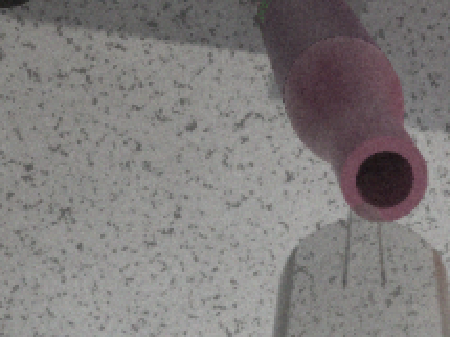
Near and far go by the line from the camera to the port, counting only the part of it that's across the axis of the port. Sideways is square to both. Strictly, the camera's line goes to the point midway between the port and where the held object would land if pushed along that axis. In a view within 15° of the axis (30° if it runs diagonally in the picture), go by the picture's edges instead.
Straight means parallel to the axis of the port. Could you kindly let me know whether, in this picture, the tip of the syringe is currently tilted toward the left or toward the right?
The tip is tilted toward the right.

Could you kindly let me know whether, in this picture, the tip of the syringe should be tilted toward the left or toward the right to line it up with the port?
The tip should be tilted toward the left.

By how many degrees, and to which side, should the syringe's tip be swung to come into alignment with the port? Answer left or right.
10 degrees, left

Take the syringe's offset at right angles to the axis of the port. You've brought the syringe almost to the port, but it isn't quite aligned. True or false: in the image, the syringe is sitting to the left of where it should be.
True

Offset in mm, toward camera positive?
6.4 mm

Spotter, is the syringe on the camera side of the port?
Yes
